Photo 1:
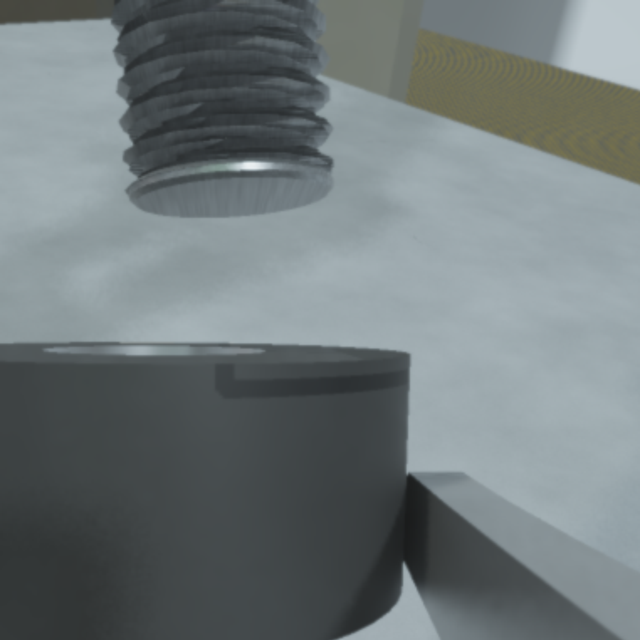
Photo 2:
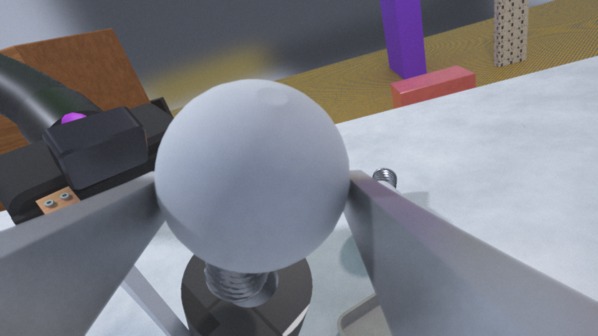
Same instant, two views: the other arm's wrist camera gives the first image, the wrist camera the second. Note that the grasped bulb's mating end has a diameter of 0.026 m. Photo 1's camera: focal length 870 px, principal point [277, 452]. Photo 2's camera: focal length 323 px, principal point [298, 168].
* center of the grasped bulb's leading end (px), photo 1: [232, 199]
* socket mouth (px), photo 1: [156, 349]
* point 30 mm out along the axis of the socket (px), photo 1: [153, 95]
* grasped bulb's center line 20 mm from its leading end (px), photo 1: [219, 30]
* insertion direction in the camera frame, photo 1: [-0.01, 0.99, 0.16]
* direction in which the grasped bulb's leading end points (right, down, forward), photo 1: [0.07, 0.99, 0.09]
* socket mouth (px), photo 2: [249, 278]
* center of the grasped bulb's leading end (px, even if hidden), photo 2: [236, 273]
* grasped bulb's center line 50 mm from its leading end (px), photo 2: [252, 194]
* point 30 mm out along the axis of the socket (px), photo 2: [251, 243]
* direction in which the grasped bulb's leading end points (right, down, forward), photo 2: [-0.23, 0.72, 0.66]
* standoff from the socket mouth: 18 mm
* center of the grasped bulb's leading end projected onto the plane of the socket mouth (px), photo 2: [236, 294]
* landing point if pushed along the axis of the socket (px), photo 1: [231, 350]
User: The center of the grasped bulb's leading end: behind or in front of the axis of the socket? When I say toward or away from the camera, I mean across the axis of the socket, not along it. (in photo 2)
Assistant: in front
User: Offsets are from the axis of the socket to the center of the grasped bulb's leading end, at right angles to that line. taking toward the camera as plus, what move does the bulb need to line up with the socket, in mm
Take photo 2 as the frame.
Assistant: -7 mm
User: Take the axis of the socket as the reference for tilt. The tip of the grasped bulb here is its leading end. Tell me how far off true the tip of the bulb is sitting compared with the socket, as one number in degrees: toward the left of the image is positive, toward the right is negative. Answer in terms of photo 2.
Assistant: 6.0°
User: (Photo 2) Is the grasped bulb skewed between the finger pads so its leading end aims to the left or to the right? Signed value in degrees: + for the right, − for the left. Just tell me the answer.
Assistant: -11.6
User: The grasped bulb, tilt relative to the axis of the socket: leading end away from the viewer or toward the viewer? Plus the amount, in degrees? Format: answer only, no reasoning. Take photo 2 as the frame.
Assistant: toward, 0.1°
